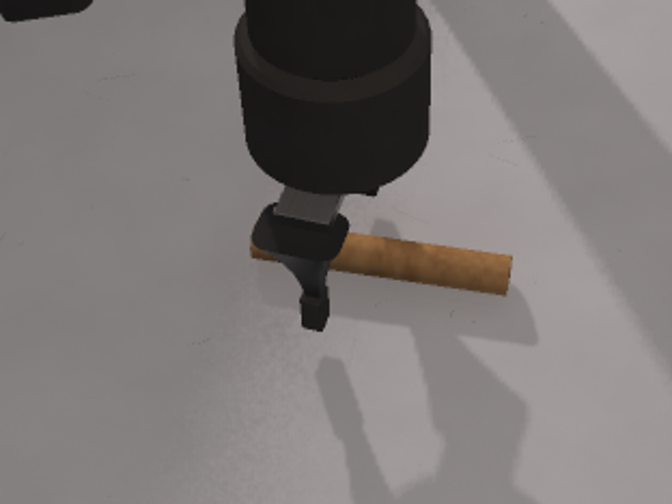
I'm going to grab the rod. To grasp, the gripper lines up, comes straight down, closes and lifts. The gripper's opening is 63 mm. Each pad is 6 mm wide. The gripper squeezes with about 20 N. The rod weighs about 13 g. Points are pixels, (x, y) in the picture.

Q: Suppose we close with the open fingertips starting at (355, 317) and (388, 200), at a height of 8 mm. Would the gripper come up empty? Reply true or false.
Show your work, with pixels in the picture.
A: Way in: clear.
The fingers overlap it by 8 mm from their tips.
Width at the pads: 15 mm
Once gripped, the pads press on it about 5° from head-on.
Weight: about 13 g
Center of mass: (381, 257), 3 mm horizontally from the middle of where it's gripped
The pads can hold that.
Answer: false
